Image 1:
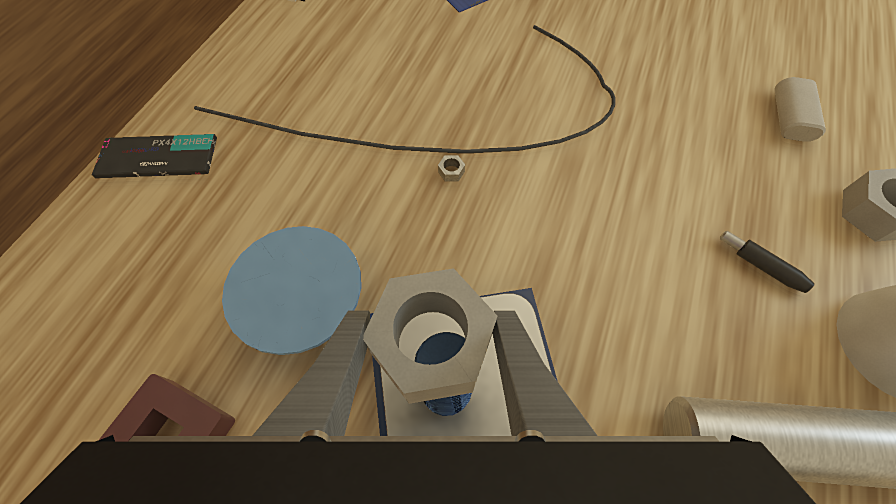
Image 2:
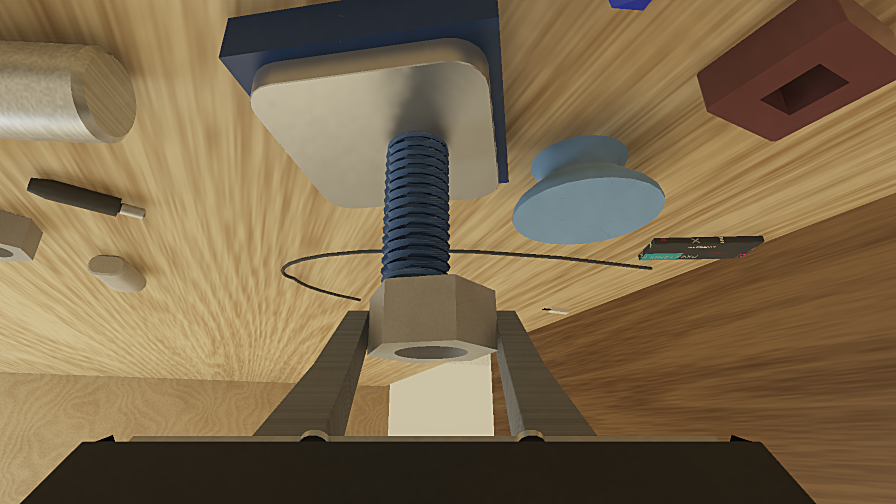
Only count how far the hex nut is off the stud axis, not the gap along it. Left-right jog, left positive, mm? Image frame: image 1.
-4.3 mm
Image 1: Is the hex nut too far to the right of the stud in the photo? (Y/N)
N
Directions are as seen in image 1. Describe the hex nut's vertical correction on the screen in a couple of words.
Move it down
